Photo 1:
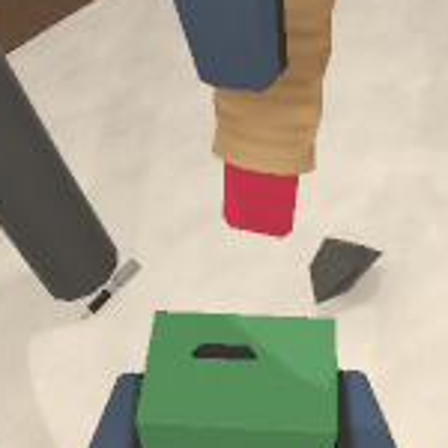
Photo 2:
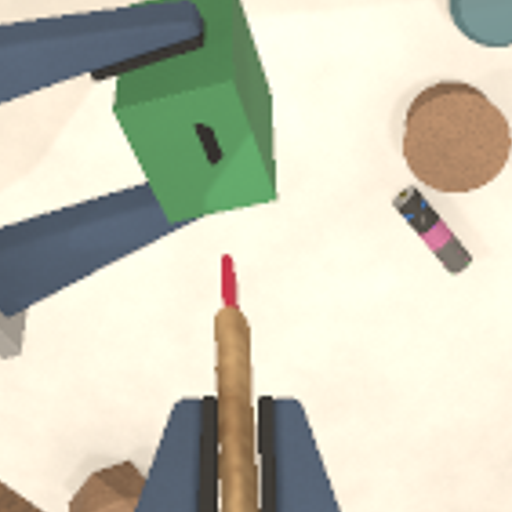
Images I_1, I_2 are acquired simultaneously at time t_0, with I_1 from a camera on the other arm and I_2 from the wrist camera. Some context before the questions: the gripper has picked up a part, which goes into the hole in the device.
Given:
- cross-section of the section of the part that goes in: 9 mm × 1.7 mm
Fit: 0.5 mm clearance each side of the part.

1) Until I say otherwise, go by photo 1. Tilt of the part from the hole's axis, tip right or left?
left
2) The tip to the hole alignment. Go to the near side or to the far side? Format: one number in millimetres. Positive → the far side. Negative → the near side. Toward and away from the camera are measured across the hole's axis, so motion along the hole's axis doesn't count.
-1.4
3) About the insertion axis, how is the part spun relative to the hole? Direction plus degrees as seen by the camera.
CW 10°
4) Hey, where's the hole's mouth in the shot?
(224, 351)
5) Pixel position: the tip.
(258, 229)
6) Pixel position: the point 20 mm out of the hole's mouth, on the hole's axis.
(218, 259)
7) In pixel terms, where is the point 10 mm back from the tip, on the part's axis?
(262, 169)
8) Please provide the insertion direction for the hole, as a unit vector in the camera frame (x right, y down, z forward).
[0.01, 0.61, 0.79]
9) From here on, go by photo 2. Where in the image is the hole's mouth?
(209, 143)
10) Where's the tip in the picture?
(229, 266)
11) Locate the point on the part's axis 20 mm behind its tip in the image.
(234, 378)
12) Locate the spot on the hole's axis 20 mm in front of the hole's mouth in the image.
(208, 230)
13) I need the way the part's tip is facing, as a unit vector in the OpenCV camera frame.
[-0.06, -0.85, 0.52]
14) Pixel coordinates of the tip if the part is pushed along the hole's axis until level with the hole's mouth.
(229, 161)
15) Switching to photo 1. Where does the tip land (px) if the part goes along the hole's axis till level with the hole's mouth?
(258, 342)
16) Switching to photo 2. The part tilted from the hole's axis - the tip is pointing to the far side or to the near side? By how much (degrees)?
near side, 3 degrees
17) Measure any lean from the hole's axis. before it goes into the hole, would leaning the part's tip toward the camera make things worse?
yes
